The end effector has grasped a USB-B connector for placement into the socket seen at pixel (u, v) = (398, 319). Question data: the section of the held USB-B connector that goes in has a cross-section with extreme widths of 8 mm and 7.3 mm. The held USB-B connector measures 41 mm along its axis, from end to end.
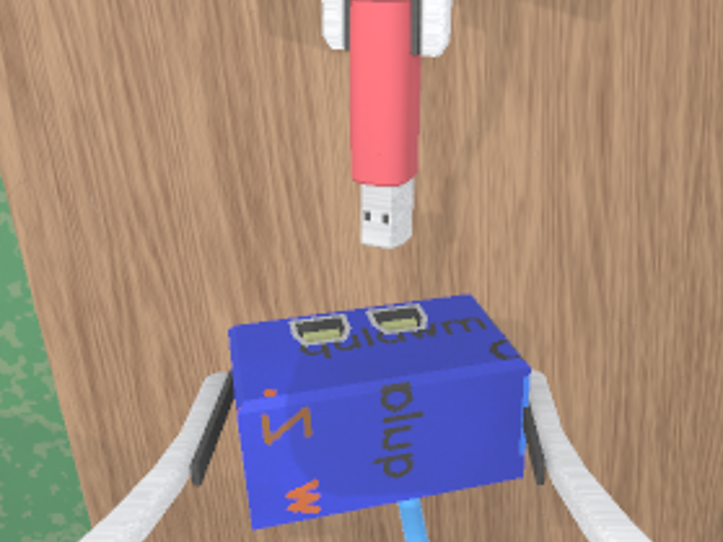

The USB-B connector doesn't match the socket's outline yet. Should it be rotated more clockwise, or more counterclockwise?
It should be rotated more counterclockwise.

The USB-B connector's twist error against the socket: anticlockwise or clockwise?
The twist error is clockwise.

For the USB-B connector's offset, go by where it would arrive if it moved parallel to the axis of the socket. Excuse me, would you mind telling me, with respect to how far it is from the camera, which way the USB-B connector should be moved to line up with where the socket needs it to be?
Nearer the camera

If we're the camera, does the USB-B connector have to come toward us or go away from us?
toward us

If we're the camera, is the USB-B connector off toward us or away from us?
away from us

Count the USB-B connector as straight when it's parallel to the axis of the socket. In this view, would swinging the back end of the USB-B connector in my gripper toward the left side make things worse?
No

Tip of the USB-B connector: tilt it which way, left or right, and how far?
2° to the right

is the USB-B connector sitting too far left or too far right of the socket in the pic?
too far left
